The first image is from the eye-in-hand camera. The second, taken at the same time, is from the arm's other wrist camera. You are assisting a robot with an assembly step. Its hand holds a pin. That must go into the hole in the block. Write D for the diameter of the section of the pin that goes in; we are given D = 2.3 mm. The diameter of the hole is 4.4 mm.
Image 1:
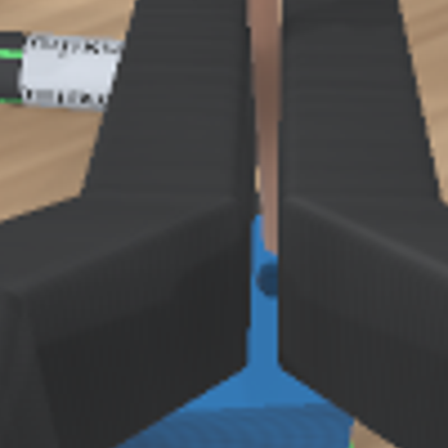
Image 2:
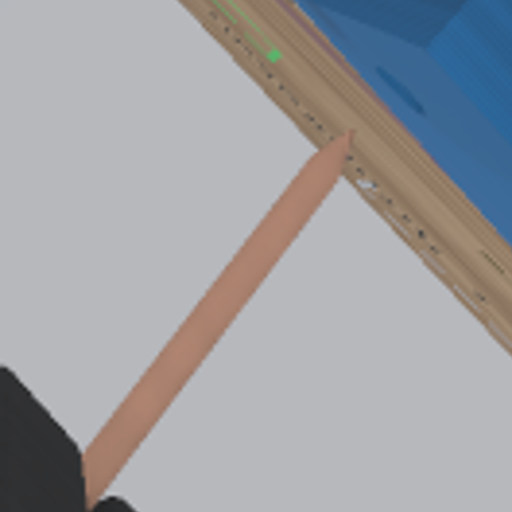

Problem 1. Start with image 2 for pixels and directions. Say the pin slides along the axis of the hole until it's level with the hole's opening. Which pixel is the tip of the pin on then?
[392, 86]
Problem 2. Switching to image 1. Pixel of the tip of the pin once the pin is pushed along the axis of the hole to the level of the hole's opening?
[274, 268]
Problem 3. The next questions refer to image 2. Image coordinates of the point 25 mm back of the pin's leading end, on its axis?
[127, 427]
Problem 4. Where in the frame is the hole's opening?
[400, 90]
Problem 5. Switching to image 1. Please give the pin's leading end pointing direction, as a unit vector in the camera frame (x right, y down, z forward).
[0.05, 0.54, 0.84]
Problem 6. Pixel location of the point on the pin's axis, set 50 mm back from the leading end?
[265, 33]
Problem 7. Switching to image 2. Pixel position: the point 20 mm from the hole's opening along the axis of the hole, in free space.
[212, 304]
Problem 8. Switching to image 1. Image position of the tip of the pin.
[274, 252]
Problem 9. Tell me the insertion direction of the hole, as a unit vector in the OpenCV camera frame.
[0.03, 0.61, 0.79]
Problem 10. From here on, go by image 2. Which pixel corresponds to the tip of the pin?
[353, 130]
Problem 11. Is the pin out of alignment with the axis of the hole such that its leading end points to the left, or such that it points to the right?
left
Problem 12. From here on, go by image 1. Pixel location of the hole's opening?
[275, 279]
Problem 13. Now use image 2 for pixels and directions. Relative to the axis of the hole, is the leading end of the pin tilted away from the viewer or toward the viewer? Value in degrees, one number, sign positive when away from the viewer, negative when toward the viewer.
4
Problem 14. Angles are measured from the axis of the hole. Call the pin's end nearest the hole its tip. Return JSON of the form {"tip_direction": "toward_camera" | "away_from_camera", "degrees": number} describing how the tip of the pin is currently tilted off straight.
{"tip_direction": "away_from_camera", "degrees": 4}
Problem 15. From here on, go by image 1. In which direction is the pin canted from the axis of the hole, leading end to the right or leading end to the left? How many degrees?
right, 1 degree
